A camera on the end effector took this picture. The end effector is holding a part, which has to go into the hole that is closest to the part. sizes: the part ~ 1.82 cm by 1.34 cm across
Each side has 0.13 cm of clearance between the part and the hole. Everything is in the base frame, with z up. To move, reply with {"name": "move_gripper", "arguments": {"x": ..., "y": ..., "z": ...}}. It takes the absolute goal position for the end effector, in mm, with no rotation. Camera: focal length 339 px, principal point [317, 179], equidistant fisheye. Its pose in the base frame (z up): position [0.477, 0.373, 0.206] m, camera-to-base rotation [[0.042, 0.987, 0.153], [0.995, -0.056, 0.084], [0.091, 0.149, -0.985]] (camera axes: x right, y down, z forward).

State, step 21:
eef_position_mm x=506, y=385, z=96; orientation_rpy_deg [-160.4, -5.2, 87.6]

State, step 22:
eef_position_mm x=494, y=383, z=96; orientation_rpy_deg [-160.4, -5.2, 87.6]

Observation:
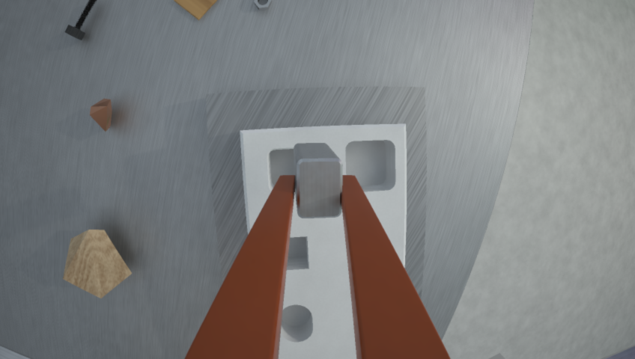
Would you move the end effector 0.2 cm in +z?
{"name": "move_gripper", "arguments": {"x": 494, "y": 383, "z": 98}}
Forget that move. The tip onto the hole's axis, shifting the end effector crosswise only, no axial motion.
{"name": "move_gripper", "arguments": {"x": 500, "y": 373, "z": 96}}
